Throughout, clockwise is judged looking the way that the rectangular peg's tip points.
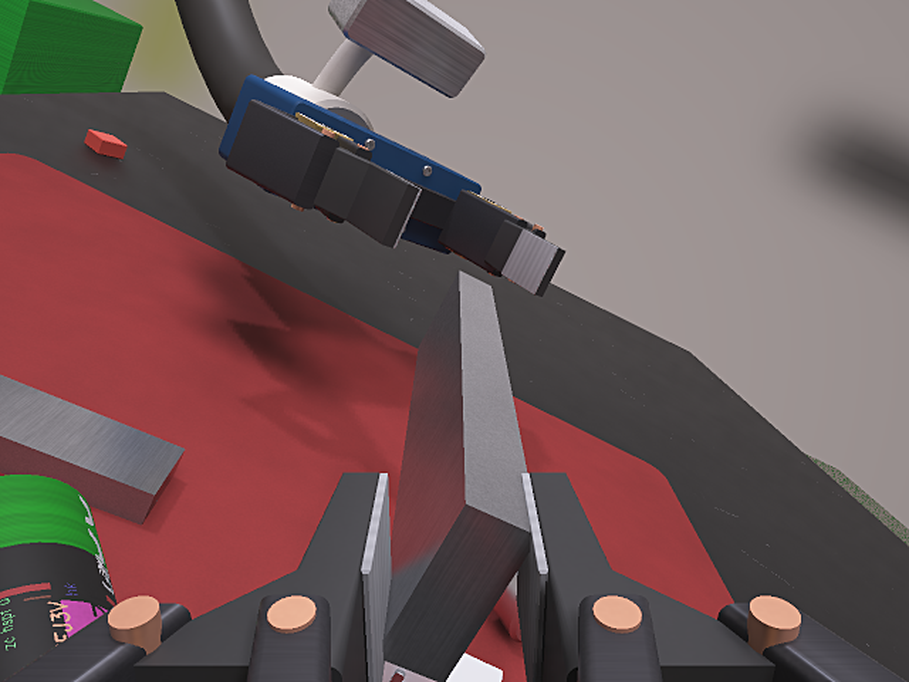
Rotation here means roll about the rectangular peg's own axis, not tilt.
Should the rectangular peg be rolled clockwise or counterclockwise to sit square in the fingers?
counterclockwise

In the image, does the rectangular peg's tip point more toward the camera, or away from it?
away
